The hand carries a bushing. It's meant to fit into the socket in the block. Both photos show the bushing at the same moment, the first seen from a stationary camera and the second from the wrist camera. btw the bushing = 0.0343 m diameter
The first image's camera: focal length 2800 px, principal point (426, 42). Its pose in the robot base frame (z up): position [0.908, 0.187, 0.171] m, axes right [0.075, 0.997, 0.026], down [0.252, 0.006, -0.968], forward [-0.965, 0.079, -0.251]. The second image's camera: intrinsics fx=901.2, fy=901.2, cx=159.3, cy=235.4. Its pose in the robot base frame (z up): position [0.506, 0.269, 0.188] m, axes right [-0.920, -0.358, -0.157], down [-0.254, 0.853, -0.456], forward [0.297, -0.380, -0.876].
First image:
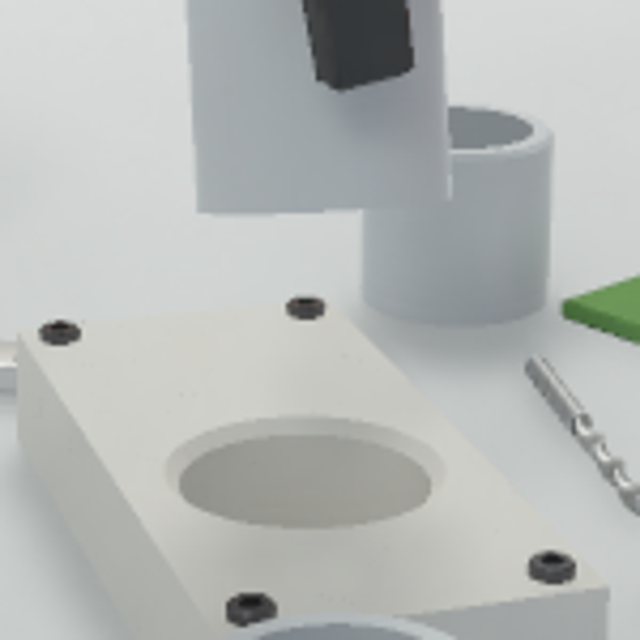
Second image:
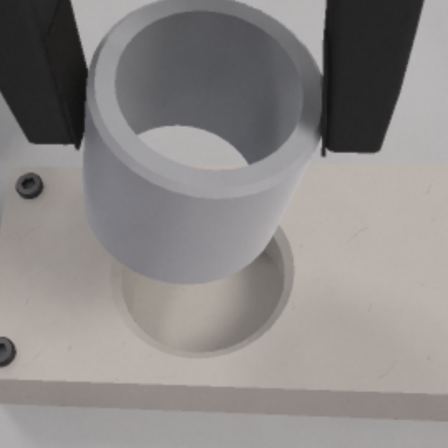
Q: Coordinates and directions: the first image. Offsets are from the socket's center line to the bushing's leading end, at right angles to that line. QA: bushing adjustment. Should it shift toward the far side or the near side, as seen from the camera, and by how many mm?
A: Near side, 2.0 mm
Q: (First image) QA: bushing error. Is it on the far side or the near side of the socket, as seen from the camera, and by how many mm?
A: Far side, 2.0 mm
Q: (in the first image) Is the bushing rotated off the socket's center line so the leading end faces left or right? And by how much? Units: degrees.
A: 4 degrees right
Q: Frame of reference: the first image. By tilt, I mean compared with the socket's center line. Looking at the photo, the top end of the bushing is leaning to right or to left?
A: left
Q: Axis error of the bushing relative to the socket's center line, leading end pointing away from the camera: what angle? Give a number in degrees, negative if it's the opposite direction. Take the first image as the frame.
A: -15
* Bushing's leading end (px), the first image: (324, 204)
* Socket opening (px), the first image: (305, 469)
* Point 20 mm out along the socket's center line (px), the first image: (307, 331)
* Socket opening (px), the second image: (201, 270)
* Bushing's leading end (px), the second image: (181, 191)
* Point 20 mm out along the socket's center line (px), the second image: (188, 226)
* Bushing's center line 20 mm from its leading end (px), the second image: (198, 129)
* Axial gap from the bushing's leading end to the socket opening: 3.74 cm
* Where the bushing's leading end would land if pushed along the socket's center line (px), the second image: (206, 281)
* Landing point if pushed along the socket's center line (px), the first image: (320, 464)
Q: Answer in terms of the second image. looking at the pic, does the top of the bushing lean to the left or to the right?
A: right
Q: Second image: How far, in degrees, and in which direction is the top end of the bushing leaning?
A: 14° to the right
